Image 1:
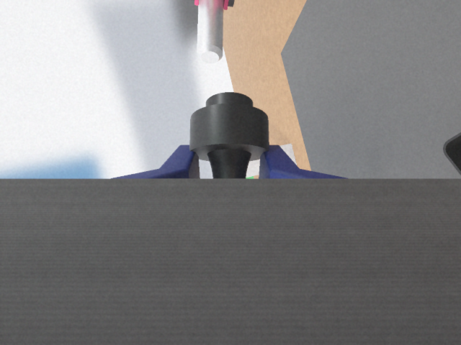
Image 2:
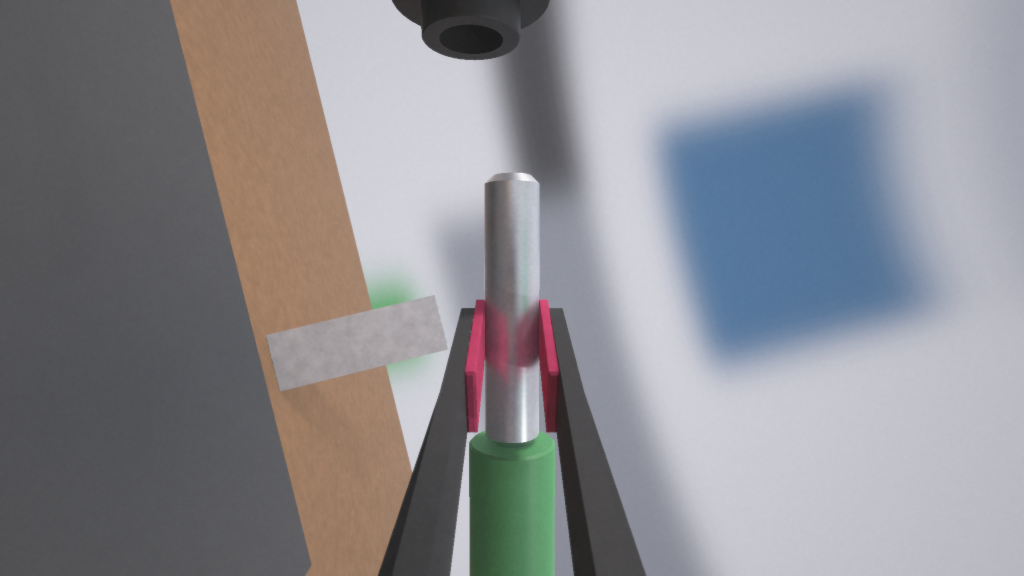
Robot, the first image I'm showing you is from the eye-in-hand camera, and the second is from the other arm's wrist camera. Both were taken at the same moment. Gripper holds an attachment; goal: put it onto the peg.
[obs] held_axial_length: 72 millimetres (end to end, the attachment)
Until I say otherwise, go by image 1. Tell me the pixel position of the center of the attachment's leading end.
(229,104)
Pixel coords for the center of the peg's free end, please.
(209,57)
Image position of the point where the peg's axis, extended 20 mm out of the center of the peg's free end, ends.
(208,94)
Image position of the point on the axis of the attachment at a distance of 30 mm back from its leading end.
(229,169)
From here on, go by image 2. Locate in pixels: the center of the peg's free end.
(511,176)
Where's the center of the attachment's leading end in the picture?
(471,40)
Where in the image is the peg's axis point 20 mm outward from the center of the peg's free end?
(511,89)
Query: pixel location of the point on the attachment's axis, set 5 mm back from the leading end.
(471,16)
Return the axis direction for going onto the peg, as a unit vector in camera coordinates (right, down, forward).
[0.00, 1.00, 0.06]
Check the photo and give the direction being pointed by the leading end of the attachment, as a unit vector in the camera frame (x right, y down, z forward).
[0.01, 1.00, 0.05]
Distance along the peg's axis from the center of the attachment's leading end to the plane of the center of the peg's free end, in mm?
28.0 mm
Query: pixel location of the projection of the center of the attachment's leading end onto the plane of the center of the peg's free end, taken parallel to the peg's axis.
(471,170)
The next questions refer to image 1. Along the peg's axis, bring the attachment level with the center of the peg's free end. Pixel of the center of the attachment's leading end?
(229,49)
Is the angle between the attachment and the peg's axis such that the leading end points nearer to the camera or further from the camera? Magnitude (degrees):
0°
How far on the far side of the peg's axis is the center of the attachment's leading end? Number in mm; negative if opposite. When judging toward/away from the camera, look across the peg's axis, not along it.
-6.5
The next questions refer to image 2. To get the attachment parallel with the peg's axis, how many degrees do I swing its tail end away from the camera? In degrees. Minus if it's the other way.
0
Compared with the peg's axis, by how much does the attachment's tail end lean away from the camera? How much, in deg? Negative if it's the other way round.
0
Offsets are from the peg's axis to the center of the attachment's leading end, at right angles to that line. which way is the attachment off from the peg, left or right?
left
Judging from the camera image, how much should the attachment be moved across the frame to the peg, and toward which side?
9.2 mm toward the right
